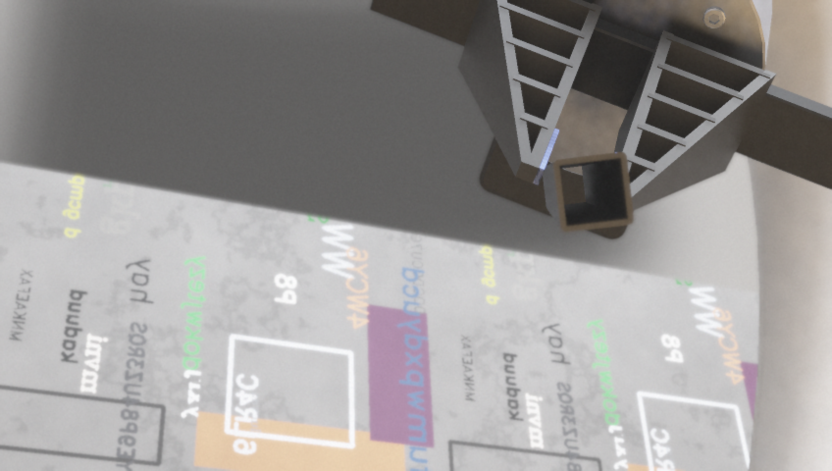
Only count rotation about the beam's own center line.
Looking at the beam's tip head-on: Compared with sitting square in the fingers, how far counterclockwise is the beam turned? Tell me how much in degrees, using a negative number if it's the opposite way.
29
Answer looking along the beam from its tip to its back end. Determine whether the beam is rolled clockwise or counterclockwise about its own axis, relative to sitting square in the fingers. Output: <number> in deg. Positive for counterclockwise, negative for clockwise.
29
